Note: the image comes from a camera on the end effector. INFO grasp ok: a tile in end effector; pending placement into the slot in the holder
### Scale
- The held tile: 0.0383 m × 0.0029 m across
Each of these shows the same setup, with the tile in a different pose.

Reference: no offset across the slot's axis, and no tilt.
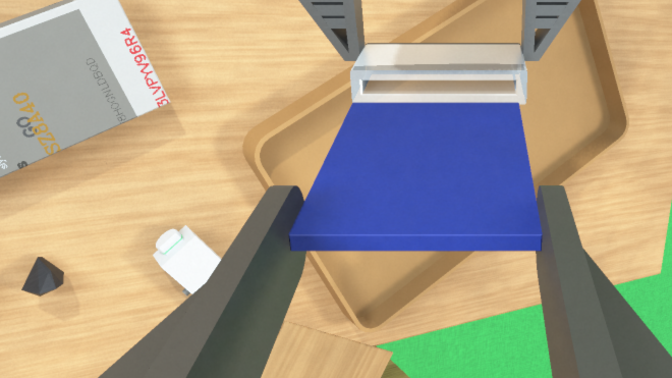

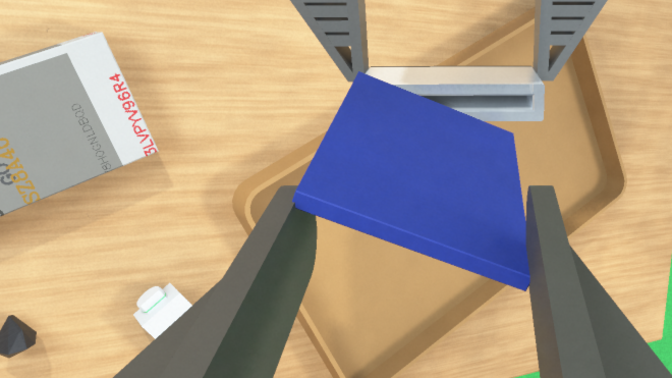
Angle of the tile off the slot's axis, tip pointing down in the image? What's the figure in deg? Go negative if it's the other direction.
-6
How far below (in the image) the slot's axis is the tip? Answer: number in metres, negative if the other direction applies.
0.0005
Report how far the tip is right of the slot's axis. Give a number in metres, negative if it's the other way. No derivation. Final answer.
-0.0035
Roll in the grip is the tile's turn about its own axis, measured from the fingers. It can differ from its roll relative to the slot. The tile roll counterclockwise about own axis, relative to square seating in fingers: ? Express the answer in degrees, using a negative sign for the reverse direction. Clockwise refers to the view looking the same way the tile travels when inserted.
-23
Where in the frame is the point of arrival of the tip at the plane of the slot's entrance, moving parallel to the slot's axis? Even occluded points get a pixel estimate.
(435, 105)
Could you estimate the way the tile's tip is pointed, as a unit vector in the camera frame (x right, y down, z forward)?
[0.00, -0.45, 0.90]
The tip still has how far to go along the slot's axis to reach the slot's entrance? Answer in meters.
Can't tell exactly when looking along the axis: about 0.0000 to 0.0140 m. A side view would help.

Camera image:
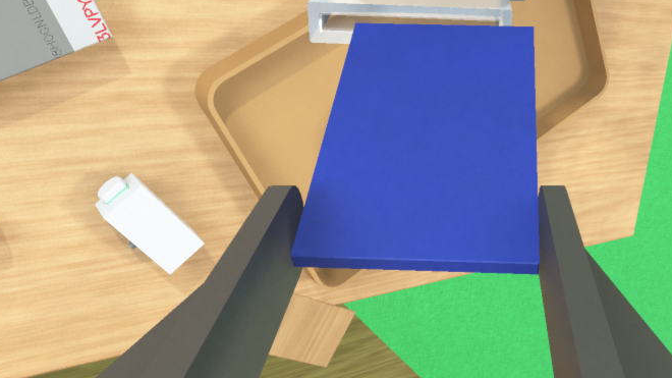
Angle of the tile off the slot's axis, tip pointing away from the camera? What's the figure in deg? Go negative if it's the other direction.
-17
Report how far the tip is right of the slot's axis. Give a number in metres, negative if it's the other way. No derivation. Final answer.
0.0074
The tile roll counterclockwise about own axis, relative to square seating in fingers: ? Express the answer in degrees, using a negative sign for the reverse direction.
0
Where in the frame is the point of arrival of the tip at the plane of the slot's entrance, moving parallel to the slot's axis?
(444, 26)
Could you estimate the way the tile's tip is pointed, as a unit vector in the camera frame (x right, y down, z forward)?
[0.04, -0.73, 0.69]
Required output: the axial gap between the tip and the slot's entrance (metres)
0.0028 m
